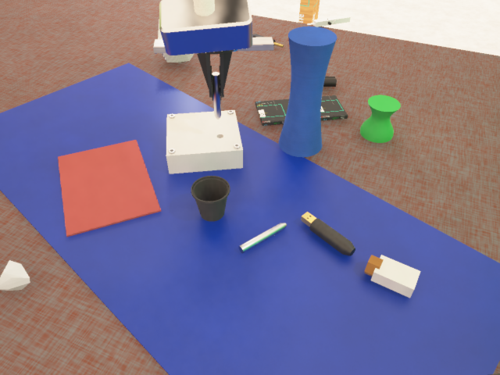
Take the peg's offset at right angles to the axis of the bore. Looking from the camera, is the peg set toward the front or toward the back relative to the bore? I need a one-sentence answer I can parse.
It is set toward the front.

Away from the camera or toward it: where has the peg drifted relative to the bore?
Toward it

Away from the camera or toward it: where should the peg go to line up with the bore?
Away from it
